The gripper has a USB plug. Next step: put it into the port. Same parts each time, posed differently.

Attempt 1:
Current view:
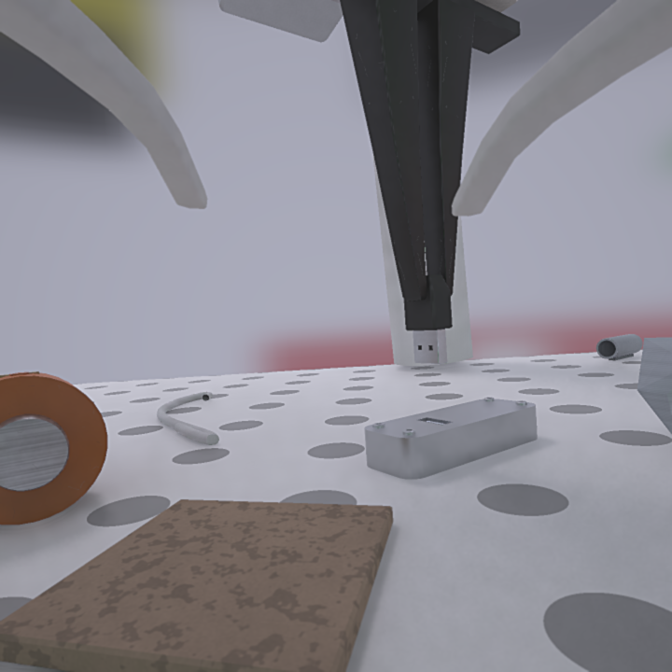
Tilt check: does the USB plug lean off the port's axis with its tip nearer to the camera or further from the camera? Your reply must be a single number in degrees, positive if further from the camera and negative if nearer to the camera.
0
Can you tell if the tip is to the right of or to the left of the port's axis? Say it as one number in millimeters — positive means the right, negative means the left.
0.0
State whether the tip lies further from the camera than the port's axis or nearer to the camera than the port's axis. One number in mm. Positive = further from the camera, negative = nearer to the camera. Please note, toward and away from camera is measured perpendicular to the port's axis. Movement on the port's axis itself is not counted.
0.0

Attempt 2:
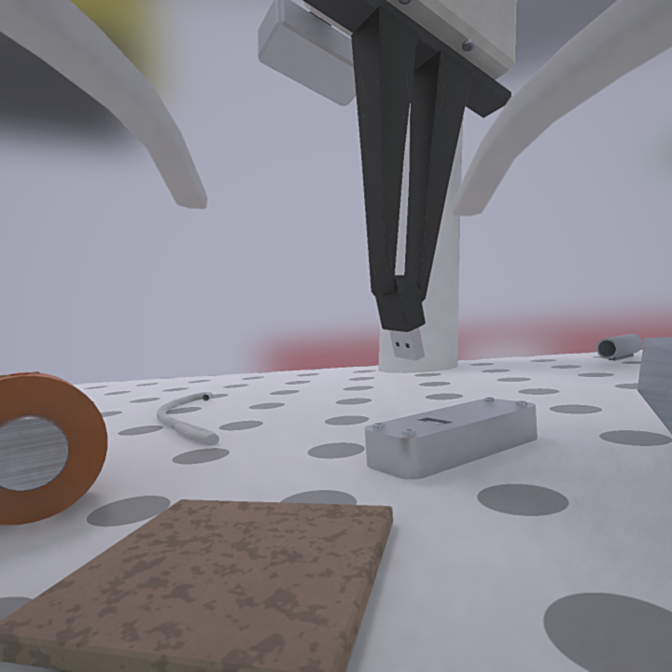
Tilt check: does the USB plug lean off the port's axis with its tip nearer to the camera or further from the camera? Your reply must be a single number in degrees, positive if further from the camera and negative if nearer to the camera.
15
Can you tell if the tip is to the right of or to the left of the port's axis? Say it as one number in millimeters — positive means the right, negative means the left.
-7.5
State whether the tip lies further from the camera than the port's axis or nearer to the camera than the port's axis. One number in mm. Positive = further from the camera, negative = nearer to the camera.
7.8

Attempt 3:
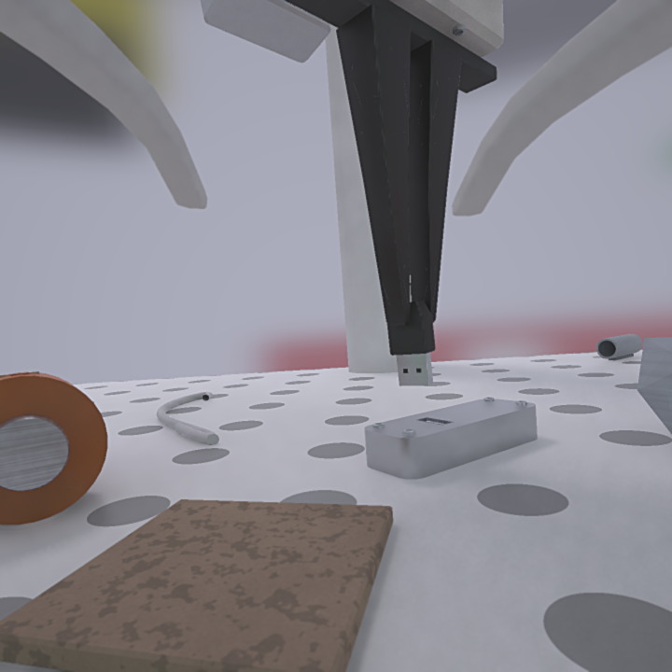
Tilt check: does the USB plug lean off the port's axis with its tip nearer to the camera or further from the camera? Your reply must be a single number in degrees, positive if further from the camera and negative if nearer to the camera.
1
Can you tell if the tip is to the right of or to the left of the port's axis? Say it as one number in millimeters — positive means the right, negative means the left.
-5.7
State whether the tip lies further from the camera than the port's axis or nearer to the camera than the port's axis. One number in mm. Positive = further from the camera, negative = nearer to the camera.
5.6

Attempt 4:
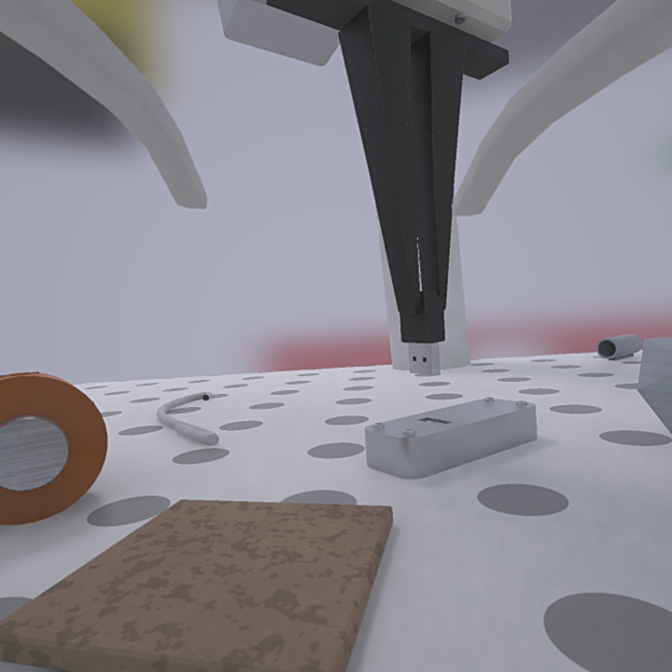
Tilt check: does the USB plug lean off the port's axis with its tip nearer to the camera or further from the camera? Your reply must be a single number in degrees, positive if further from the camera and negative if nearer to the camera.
2
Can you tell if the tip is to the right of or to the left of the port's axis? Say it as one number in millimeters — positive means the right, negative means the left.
-2.4
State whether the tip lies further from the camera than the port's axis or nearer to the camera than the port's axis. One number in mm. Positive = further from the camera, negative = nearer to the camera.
9.0

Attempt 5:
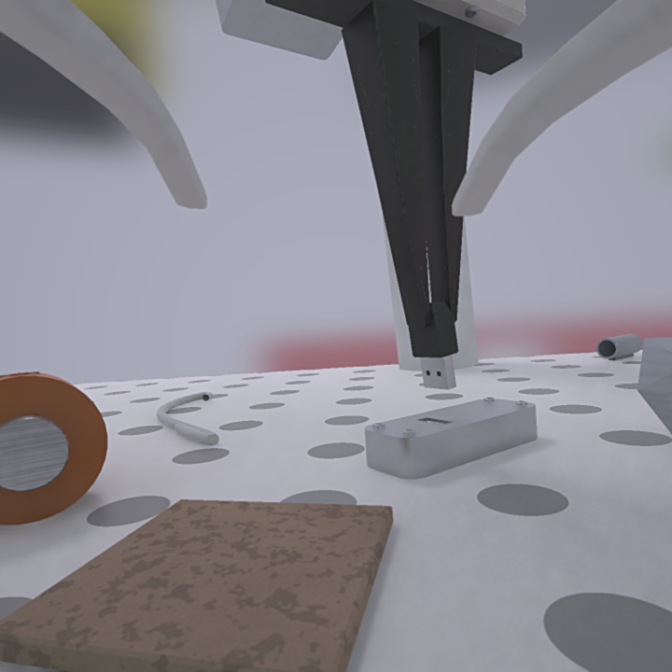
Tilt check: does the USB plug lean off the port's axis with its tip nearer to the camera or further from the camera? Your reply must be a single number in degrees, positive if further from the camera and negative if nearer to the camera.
4
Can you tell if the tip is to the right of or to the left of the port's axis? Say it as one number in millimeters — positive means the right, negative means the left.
2.7
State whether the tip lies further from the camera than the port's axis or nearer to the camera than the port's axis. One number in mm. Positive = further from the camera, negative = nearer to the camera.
2.8

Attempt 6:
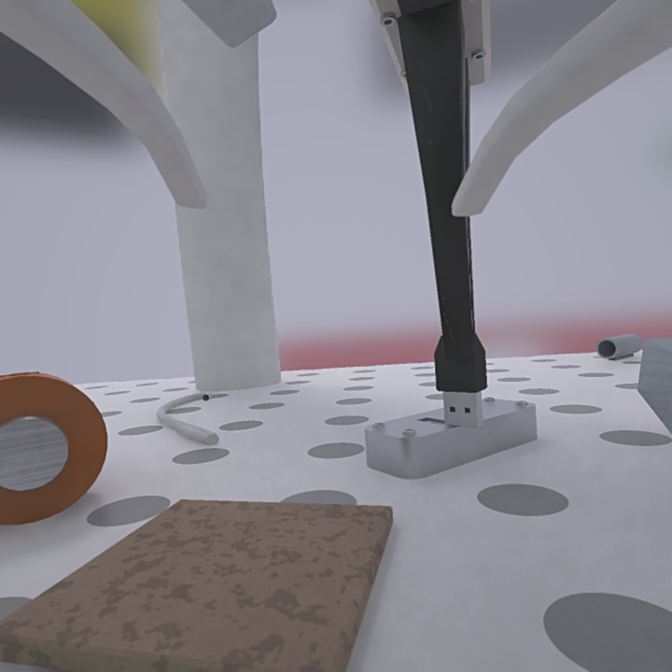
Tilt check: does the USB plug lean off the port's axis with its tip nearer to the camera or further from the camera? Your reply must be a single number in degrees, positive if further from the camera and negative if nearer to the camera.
0
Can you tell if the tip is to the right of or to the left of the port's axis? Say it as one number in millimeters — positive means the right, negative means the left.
9.9
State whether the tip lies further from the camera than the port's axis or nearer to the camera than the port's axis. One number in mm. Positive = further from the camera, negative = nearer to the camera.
-8.1

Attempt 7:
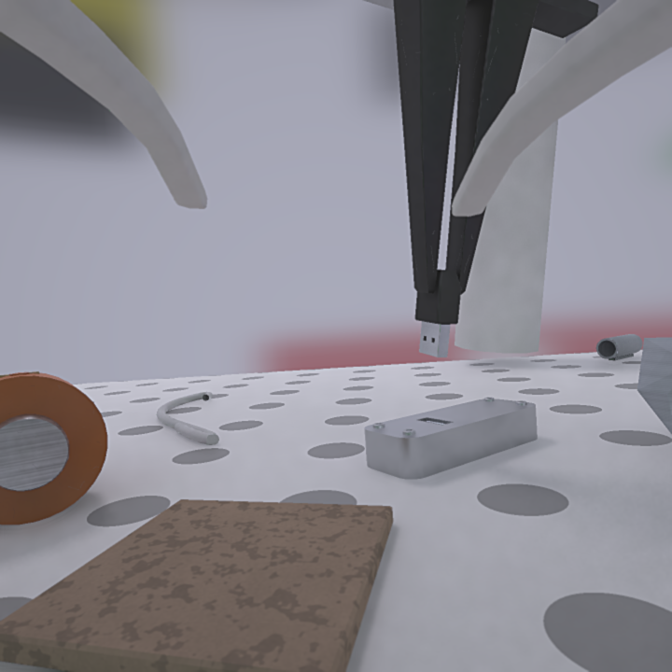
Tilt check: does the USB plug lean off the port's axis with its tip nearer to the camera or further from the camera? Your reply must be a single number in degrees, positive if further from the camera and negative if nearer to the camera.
3
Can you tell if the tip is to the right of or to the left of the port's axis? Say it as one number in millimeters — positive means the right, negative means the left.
0.9
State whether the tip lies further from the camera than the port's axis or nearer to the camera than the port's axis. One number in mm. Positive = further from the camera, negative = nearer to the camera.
5.3

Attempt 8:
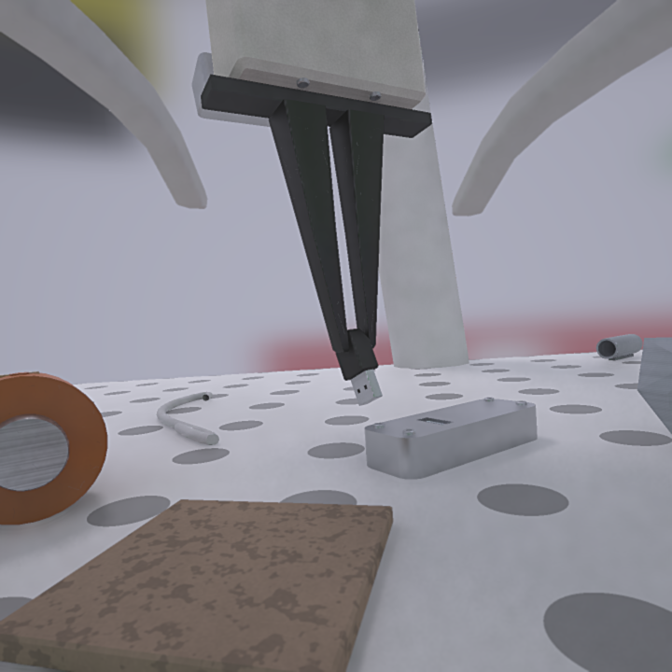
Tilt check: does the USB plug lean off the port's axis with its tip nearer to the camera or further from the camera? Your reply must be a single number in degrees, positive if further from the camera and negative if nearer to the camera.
-16
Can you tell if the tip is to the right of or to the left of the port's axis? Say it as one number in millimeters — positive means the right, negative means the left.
-23.8
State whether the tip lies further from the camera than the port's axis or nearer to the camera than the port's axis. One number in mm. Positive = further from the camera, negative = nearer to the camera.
24.1
